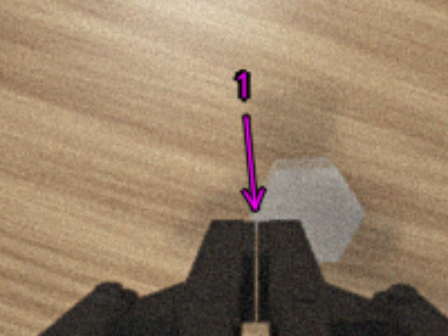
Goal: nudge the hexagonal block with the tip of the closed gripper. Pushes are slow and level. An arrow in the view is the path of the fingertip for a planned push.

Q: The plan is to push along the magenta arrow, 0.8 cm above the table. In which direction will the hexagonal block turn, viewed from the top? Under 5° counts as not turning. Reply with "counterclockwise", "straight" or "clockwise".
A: counterclockwise
